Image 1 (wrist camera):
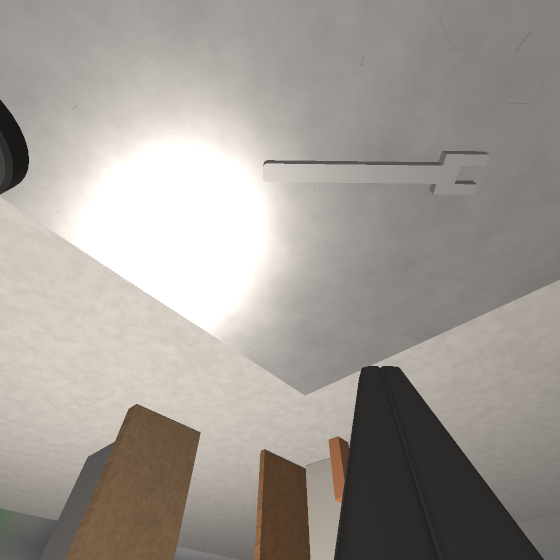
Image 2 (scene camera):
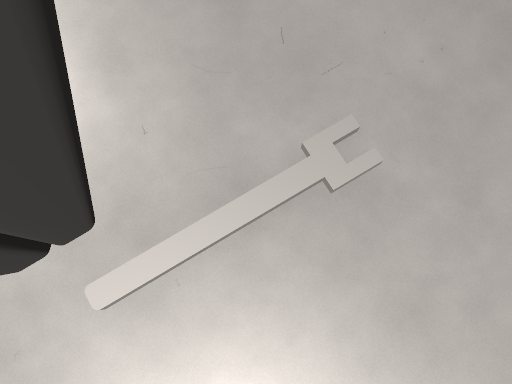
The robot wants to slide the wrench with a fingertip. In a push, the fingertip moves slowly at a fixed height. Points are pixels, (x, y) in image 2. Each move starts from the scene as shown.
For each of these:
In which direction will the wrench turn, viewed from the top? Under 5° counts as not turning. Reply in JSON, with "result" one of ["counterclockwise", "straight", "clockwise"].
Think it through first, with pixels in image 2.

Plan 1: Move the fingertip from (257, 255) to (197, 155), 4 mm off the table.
Center of mass: (246, 209)
Looking along the push, its line passes 8 mm left of the center of mass.
Pushing on the left turns it clockwise.
Answer: {"result": "clockwise"}

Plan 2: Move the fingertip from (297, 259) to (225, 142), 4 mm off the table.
Center of mass: (246, 209)
Looking along the push, its line passes 9 mm right of the center of mass.
Pushing on the right turns it counterclockwise.
Answer: {"result": "counterclockwise"}

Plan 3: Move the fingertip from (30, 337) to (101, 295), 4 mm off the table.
Center of mass: (246, 209)
The line of the push goes through the center of mass.
That leaves almost no lever to turn it.
Answer: {"result": "straight"}
